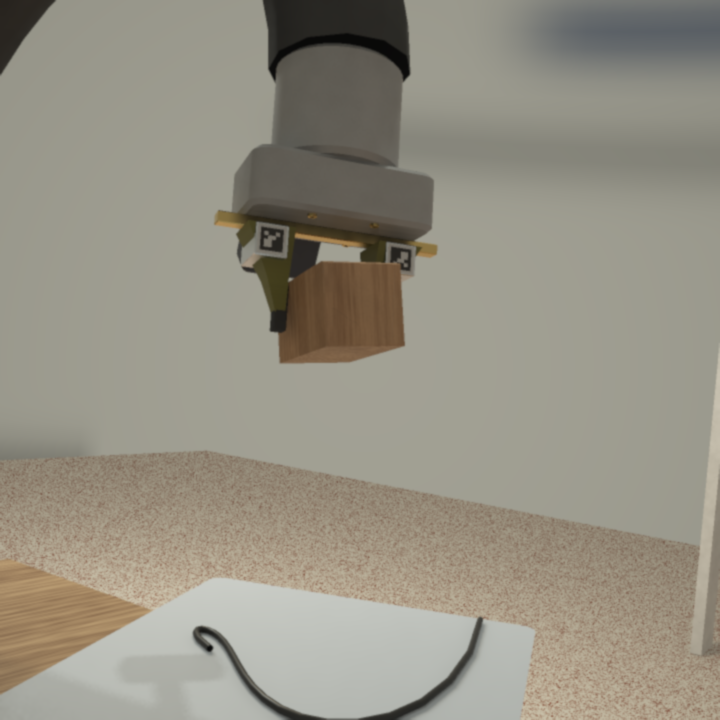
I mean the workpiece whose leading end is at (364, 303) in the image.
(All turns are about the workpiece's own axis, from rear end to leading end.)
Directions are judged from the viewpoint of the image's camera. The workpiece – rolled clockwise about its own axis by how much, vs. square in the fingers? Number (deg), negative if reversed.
-6.6
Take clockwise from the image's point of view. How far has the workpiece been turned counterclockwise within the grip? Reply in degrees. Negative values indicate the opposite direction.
6.6
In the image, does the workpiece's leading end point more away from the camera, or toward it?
toward
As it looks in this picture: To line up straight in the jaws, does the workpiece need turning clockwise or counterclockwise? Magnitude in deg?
clockwise, 6.6 degrees
